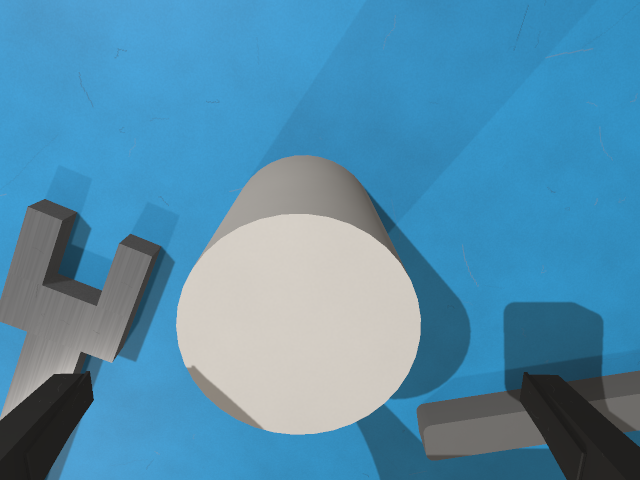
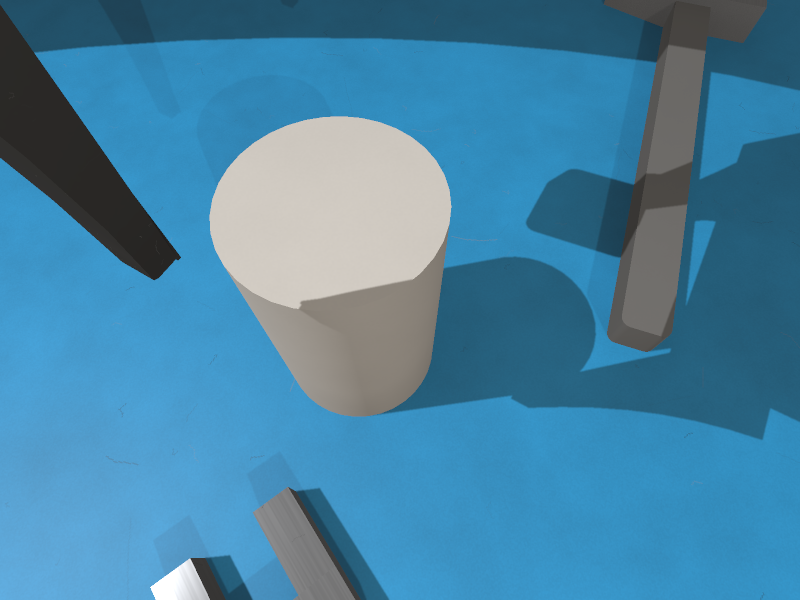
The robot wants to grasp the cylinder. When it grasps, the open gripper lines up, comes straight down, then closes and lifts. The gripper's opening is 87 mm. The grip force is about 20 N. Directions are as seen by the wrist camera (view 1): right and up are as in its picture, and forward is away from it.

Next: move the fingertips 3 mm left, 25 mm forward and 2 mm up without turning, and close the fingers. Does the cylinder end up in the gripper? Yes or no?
No
